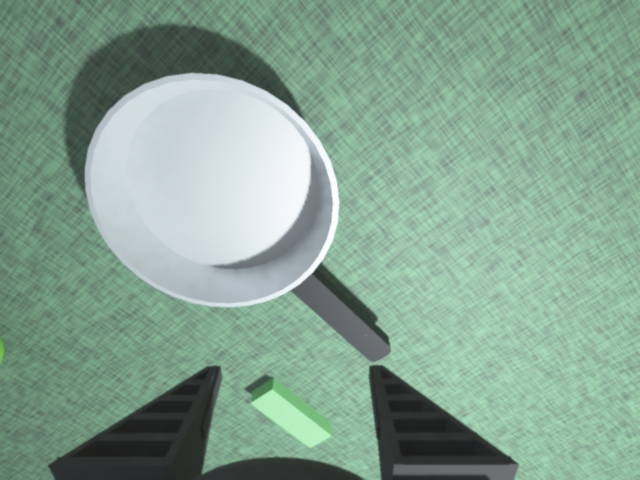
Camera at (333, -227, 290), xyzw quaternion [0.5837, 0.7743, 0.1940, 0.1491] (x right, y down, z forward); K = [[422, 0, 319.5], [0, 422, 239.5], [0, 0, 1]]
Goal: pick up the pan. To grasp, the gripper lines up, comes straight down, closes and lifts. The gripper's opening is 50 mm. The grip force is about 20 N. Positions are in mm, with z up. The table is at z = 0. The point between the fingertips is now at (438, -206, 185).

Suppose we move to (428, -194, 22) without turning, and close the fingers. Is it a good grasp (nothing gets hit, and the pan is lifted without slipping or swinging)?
No
